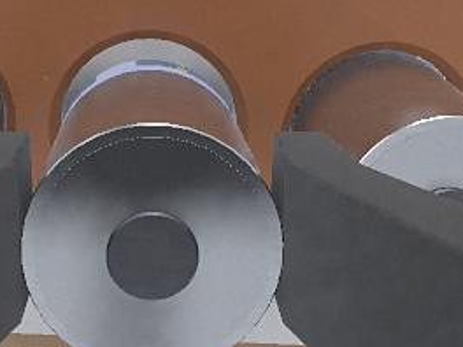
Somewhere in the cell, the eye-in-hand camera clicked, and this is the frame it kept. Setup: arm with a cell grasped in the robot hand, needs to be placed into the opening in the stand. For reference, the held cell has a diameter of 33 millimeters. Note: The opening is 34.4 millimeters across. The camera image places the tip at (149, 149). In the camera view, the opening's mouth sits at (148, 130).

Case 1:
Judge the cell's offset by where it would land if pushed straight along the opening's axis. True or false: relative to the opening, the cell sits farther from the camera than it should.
True
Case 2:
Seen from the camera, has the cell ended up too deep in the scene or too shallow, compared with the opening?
Too deep
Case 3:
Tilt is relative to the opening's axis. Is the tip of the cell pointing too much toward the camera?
No
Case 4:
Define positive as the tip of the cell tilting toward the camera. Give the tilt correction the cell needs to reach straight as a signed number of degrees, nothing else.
4
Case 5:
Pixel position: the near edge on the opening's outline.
(147, 40)
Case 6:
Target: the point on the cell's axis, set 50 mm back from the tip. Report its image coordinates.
(151, 228)
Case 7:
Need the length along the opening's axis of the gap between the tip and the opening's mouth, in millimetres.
8.4 mm
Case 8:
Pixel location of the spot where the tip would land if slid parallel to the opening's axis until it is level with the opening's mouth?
(148, 136)
